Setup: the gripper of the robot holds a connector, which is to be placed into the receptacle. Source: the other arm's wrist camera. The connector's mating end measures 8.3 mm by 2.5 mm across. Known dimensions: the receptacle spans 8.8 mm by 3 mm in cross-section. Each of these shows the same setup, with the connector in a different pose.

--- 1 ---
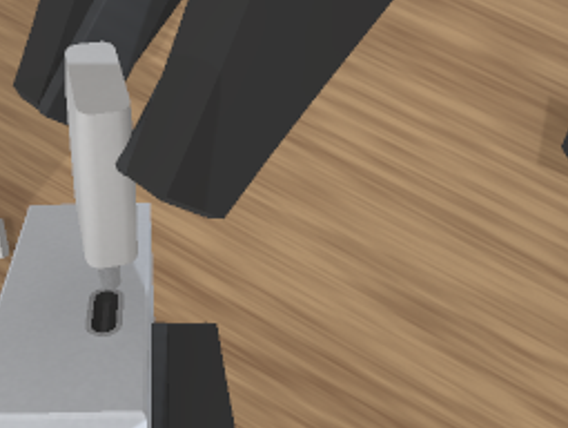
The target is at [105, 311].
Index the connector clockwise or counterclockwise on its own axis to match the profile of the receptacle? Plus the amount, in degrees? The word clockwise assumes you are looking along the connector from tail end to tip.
Clockwise, 11°
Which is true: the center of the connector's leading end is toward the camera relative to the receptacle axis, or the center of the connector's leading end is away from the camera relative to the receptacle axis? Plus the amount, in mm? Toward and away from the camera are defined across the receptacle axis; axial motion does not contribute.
Away, 4.2 mm
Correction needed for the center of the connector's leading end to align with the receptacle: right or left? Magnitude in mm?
Left, 0.6 mm
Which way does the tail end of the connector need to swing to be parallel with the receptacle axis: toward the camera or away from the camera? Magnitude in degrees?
Away, 16°
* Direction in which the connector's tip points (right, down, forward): [0.01, 0.84, 0.54]

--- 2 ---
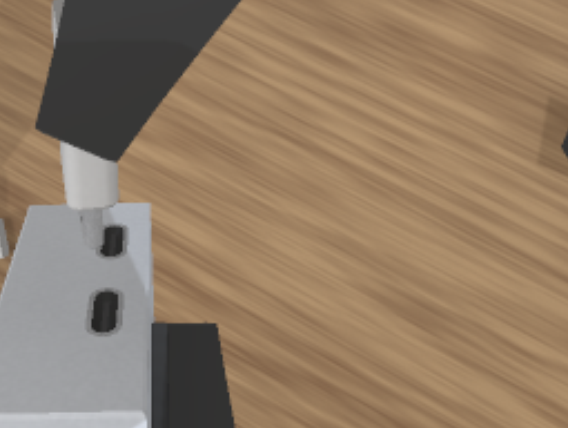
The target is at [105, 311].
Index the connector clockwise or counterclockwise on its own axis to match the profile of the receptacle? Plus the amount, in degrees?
Clockwise, 10°
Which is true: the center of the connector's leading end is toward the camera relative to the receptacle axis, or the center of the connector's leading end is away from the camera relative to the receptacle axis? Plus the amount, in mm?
Away, 6.0 mm
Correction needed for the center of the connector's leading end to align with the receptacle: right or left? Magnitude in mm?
Right, 1.1 mm
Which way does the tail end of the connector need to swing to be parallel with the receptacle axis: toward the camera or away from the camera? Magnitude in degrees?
Away, 4°
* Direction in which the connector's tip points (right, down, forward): [0.03, 0.94, 0.34]

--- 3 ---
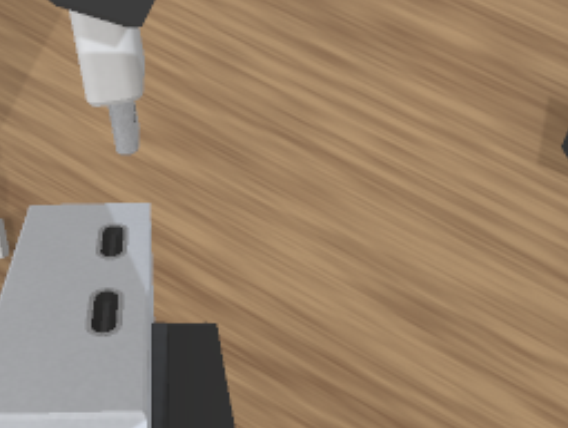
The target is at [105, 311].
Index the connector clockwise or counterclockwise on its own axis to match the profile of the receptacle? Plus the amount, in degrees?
0°
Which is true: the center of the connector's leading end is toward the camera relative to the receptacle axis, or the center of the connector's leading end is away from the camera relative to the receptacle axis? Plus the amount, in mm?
Toward, 0.3 mm
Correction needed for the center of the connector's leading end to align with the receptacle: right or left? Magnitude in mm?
Left, 3.7 mm
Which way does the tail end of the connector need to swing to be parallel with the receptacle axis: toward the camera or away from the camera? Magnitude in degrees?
Toward, 1°
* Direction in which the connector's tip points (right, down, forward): [0.16, 0.95, 0.27]

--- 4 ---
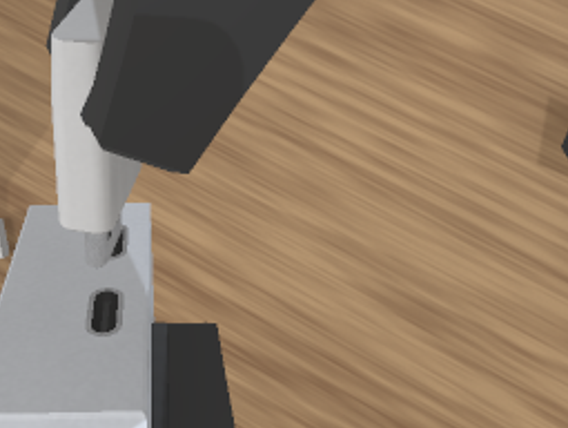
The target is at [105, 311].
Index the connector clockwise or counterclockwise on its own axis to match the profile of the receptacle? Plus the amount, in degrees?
Counterclockwise, 13°
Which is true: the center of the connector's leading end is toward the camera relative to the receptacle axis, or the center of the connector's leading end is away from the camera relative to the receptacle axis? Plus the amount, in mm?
Toward, 2.8 mm
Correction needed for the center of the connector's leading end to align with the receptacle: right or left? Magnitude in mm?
Left, 0.3 mm
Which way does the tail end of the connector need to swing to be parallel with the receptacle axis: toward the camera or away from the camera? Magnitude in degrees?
Away, 9°
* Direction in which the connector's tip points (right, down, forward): [0.01, 0.91, 0.43]

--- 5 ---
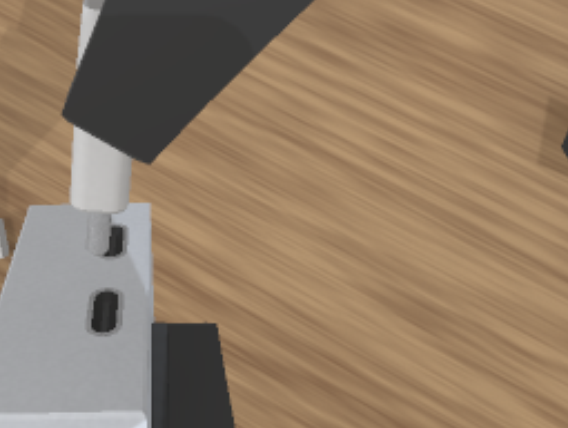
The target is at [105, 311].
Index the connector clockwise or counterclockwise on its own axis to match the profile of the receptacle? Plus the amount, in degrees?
0°
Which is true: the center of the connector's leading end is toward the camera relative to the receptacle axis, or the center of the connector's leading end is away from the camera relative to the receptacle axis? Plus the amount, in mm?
Toward, 3.6 mm
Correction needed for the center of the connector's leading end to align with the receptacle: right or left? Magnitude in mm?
Right, 0.3 mm
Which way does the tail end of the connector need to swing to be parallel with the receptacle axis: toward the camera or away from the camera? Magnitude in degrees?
Away, 4°
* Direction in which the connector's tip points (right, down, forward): [-0.08, 0.94, 0.34]

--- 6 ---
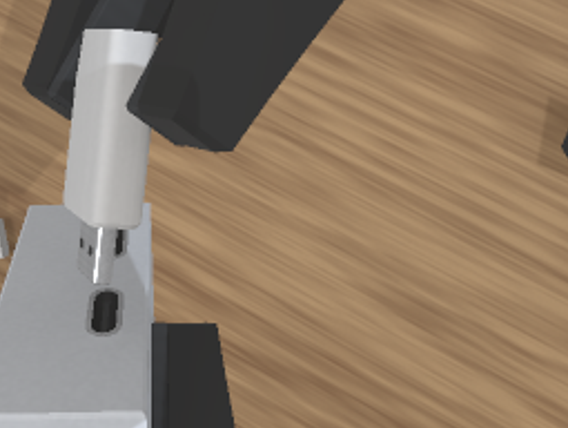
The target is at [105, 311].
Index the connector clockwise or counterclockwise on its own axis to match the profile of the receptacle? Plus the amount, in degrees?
Clockwise, 20°
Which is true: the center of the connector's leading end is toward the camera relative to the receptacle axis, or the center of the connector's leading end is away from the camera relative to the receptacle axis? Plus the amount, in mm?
Toward, 2.2 mm
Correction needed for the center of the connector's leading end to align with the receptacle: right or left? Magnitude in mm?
Right, 1.2 mm
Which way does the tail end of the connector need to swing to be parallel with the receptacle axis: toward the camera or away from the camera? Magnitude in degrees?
Toward, 17°
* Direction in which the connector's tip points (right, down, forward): [-0.11, 0.99, -0.02]

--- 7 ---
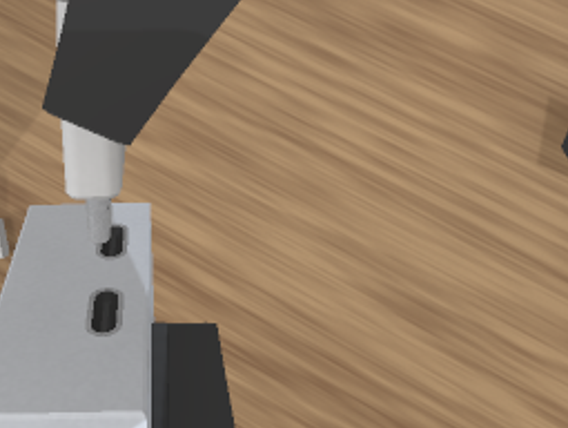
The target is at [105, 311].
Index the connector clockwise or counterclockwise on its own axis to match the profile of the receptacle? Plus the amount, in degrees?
0°
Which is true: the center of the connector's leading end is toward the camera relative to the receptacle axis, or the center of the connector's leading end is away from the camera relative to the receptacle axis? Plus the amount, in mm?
0.0 mm
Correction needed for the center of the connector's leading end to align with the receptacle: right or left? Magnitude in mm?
0.0 mm
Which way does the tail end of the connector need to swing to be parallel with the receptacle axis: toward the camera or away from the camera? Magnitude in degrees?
0°
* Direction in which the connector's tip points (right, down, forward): [0.03, 0.96, 0.28]

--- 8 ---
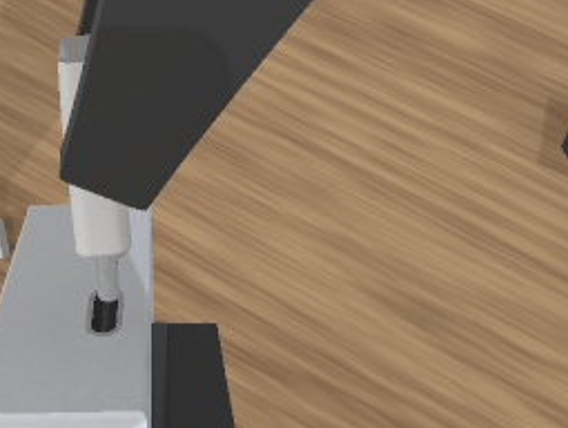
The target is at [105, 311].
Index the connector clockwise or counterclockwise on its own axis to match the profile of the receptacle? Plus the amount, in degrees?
Clockwise, 5°
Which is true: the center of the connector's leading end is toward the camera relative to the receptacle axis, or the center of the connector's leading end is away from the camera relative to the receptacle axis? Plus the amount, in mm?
Toward, 2.0 mm
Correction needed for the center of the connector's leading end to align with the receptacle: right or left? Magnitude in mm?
Left, 0.6 mm
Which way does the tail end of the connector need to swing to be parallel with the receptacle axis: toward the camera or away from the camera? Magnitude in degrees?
Toward, 3°
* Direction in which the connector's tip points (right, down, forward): [0.08, 0.97, 0.23]
